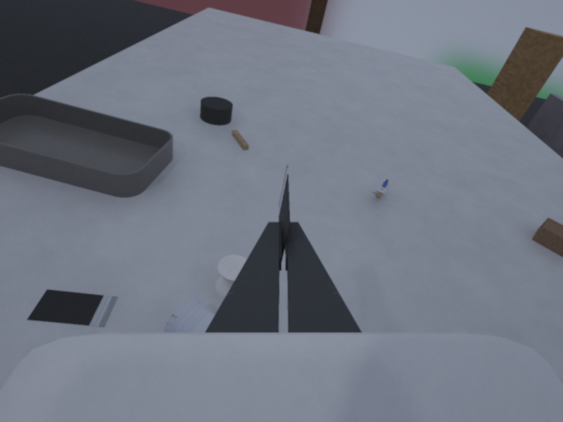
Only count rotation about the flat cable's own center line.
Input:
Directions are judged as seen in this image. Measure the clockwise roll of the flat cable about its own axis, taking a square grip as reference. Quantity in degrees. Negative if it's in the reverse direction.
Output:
10
